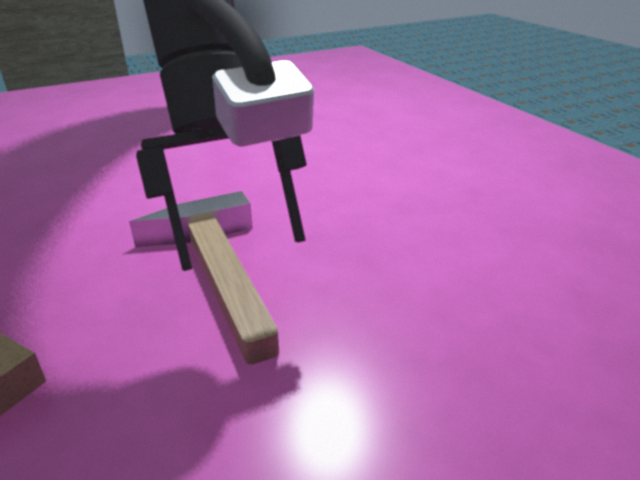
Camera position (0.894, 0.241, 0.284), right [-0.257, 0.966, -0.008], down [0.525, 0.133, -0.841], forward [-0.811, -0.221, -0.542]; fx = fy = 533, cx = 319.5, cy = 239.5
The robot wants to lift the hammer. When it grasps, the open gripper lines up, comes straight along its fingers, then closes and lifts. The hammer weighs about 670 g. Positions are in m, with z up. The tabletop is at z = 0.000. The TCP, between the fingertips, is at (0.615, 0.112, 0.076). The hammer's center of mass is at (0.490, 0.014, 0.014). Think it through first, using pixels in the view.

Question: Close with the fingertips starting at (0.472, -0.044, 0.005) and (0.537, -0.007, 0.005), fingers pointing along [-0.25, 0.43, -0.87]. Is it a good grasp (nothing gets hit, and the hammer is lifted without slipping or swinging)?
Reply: Open fingertips: (162, 216) and (163, 255)
Their height above the table: 0.005 m
Way in: clear.
The fingers overlap it by 0.031 m from their tips.
Width at the pads: 0.017 m
Once gripped, the pads press on it about 15° from head-on.
Weight: about 670 g
Center of mass: (205, 223)
That's more twist than the pads can resist.
Answer: No
